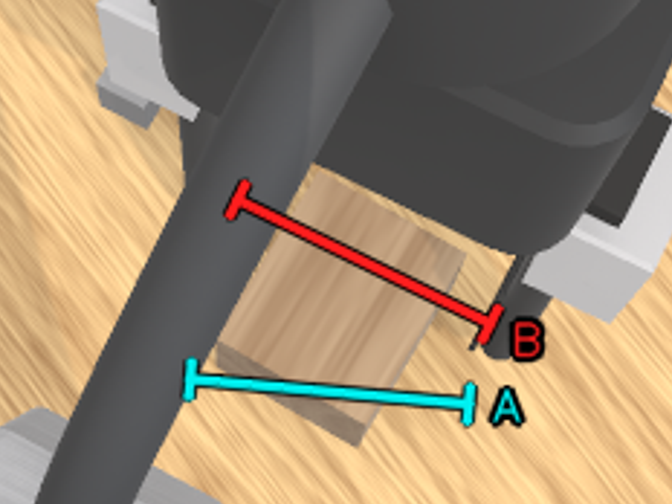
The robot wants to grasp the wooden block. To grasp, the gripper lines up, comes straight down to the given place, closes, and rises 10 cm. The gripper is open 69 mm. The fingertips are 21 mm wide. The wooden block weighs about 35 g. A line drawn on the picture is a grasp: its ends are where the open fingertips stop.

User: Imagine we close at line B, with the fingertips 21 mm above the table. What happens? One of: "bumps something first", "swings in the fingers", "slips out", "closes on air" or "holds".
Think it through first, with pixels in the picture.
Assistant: Open fingertips: (237, 199) and (490, 323)
Way in: clear.
The fingers overlap it by 7 mm from their tips.
Width at the pads: 41 mm
Once gripped, the pads press on it head-on.
Weight: about 35 g
Center of mass: (338, 312), 12 mm horizontally from the middle of where it's gripped
The pads can hold that.
Answer: holds
